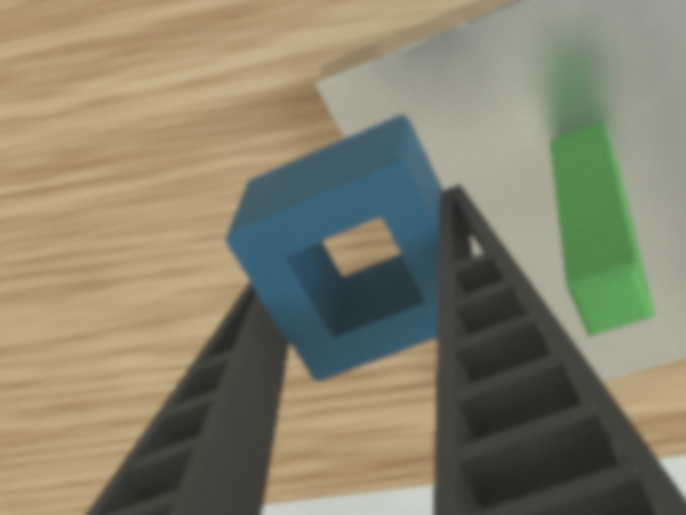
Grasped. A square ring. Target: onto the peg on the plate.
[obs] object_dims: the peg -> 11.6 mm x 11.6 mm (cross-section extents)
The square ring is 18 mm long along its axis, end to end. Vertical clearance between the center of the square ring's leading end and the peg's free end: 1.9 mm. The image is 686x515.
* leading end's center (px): [363, 221]
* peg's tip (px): [612, 305]
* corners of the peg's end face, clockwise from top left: [575, 292], [631, 275], [647, 318], [593, 334]
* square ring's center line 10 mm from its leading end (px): [359, 253]
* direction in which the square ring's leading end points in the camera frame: [-0.02, -0.54, 0.84]
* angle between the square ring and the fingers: 0°
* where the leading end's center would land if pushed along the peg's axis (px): [365, 215]
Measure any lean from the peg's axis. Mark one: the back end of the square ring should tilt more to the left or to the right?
left
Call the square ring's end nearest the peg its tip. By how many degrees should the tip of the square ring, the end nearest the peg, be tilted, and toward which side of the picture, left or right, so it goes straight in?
3° to the right
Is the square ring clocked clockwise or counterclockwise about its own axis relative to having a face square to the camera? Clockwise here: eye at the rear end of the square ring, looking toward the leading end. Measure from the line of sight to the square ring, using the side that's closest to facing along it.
counterclockwise
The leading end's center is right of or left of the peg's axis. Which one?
left
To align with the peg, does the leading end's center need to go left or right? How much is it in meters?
0.0386 m right
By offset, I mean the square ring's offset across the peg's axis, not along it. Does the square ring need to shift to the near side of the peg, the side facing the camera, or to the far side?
far
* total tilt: 6°
